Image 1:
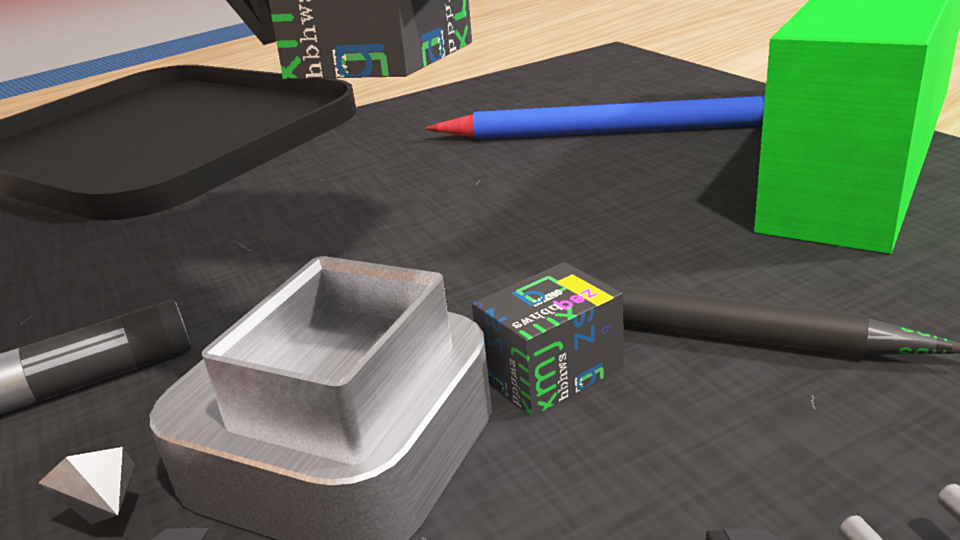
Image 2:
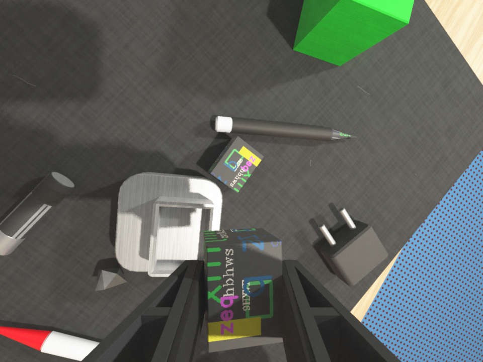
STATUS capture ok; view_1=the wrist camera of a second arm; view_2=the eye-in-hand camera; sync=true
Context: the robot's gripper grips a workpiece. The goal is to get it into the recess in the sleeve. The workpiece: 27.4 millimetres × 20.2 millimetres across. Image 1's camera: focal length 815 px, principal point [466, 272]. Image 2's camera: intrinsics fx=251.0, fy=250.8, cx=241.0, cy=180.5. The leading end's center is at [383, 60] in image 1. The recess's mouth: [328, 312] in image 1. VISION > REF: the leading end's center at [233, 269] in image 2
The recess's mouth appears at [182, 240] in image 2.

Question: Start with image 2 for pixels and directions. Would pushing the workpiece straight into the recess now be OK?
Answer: No. Tilt the workpiece's rear end 5 degrees to the far side, pivoting on its leading end. Roll it 6 degrees clockwise, as seen from its rear end. Move the workpiece 18.4 mm left. Then guide it straight in.
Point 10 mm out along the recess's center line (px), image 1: [318, 267]
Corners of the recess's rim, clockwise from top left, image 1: [218, 349], [320, 262], [428, 279], [337, 375]
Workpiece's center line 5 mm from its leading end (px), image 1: [379, 27]
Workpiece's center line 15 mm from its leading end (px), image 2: [242, 286]
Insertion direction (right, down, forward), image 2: [-0.21, -0.08, 0.97]
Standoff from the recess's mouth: 47.4 mm
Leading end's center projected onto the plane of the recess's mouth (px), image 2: [217, 231]
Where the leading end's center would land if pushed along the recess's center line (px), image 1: [422, 311]
